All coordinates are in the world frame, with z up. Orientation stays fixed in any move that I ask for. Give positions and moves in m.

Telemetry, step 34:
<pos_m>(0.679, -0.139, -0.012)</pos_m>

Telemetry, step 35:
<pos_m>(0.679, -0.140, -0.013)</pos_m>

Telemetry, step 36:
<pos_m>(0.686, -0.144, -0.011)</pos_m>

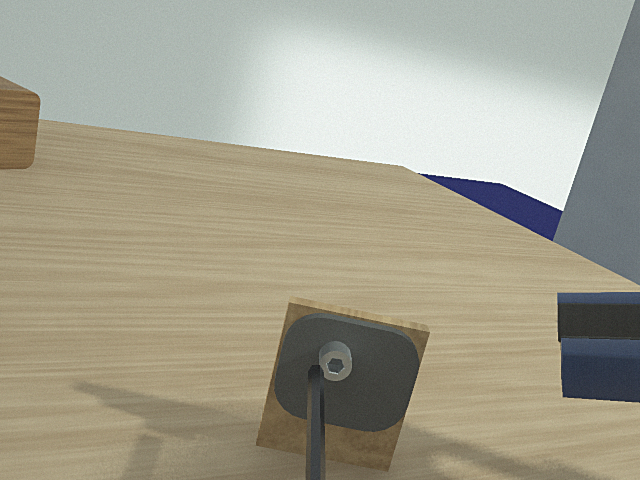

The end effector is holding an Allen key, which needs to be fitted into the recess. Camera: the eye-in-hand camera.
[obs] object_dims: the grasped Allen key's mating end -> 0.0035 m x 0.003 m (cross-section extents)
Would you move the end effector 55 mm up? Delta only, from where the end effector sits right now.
(0.000, 0.000, 0.055)
